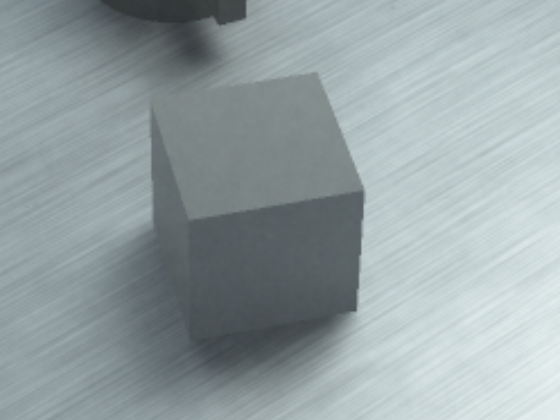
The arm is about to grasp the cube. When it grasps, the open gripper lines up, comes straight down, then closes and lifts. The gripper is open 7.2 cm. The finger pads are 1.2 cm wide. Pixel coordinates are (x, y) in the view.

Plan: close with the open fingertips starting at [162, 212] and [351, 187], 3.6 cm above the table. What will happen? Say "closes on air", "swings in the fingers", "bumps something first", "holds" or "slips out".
holds
